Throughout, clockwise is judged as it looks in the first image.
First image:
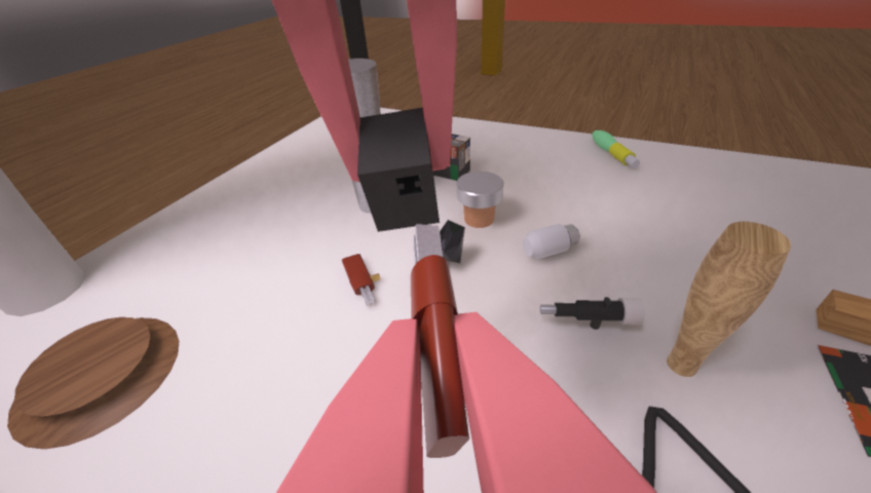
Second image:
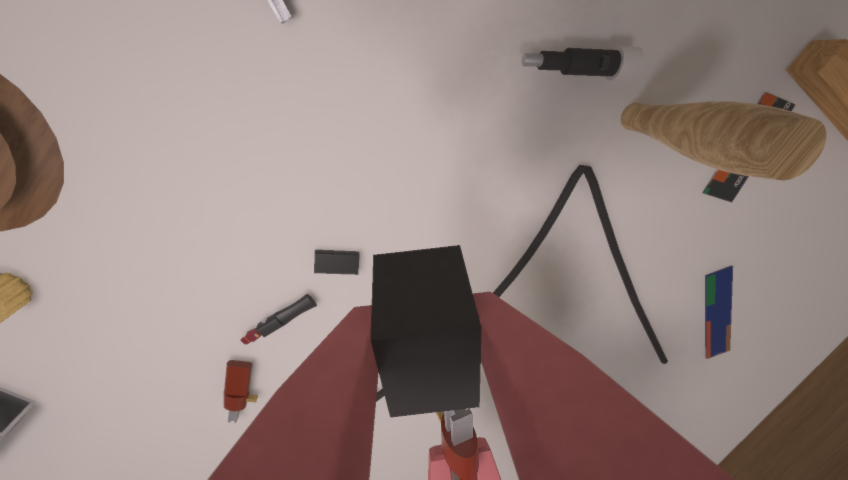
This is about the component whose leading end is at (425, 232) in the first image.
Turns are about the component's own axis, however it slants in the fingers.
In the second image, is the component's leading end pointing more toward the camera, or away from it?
toward
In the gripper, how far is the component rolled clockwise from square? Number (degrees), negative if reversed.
13
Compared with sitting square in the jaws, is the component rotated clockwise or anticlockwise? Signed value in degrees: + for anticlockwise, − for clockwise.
-13
